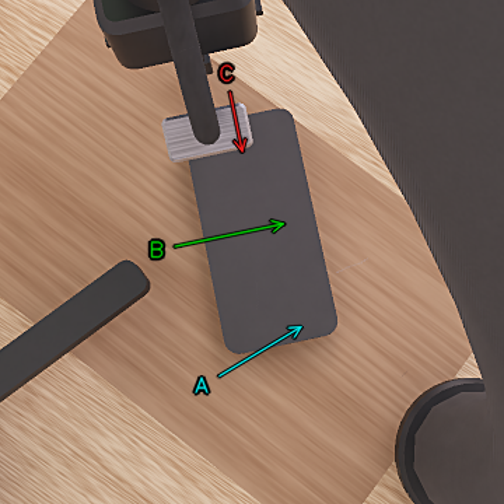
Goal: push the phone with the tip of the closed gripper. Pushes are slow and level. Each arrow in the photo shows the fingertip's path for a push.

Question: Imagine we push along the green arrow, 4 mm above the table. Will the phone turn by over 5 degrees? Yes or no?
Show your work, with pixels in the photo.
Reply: The push goes from (174, 246) to (283, 223).
In the photo, it goes mostly right.
The center of mass is at (259, 229).
The push's line passes through the center of mass.
Pushing right, through the center of mass, slides it with almost no turn.
Answer: No
